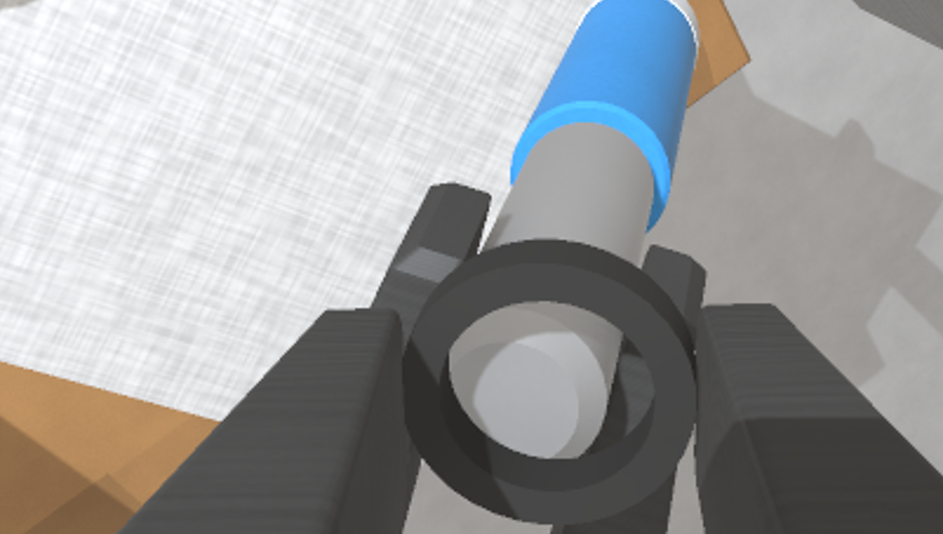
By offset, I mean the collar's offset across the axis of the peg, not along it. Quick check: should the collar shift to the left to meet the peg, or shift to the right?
It should shift to the left.
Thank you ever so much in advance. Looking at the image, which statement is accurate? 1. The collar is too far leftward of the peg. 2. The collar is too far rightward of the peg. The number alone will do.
2
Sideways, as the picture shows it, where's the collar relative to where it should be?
Too far right
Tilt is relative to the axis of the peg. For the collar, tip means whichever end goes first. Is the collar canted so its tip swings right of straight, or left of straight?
Left
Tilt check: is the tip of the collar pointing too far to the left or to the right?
left
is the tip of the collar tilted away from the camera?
no
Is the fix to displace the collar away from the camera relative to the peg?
Yes
